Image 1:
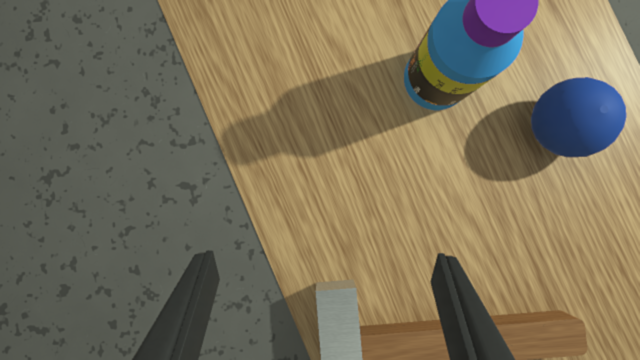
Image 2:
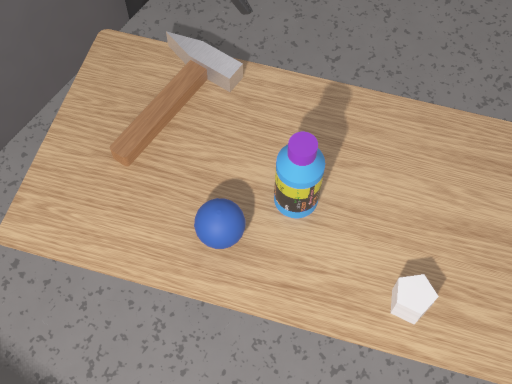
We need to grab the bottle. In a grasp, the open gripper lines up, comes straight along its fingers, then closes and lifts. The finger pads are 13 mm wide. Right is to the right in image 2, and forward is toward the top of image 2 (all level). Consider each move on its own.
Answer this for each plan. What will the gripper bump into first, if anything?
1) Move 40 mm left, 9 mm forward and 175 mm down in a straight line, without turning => The table
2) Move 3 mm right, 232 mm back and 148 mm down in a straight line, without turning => The bottle
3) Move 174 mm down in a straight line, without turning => The table
